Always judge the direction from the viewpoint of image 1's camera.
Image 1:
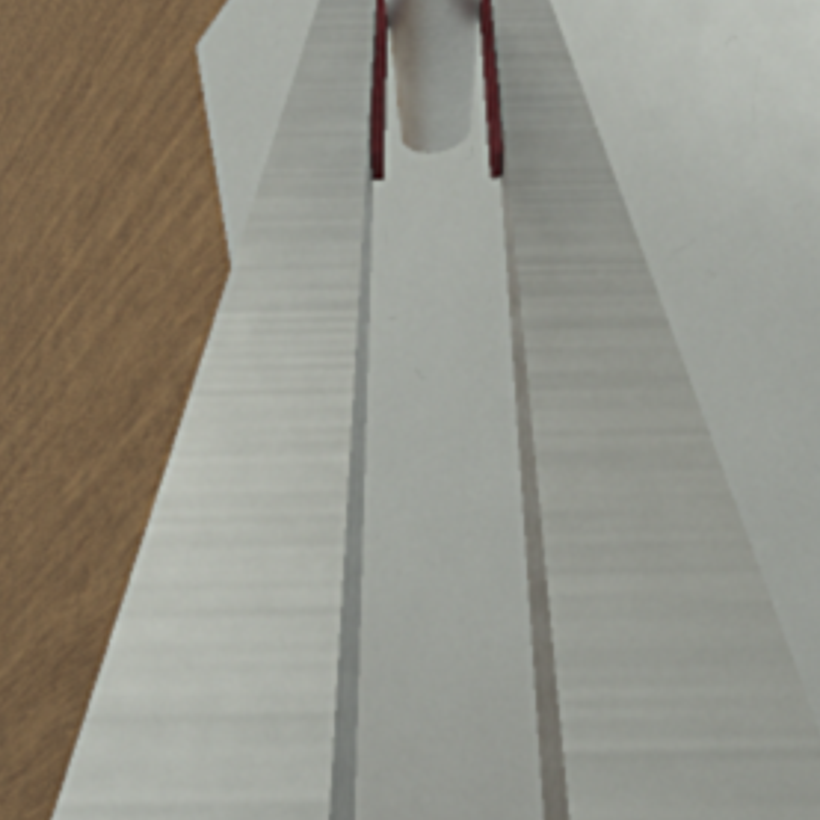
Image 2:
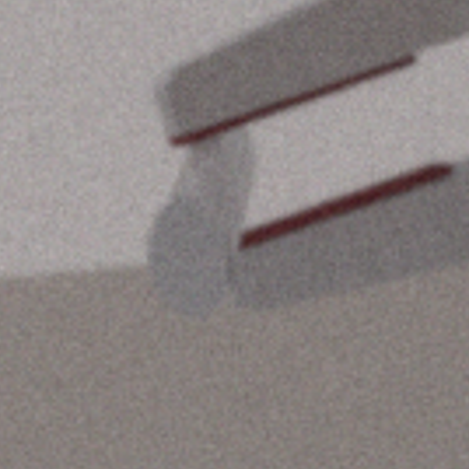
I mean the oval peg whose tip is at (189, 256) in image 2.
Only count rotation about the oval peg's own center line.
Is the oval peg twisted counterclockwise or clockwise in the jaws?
counterclockwise
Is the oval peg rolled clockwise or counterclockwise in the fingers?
counterclockwise
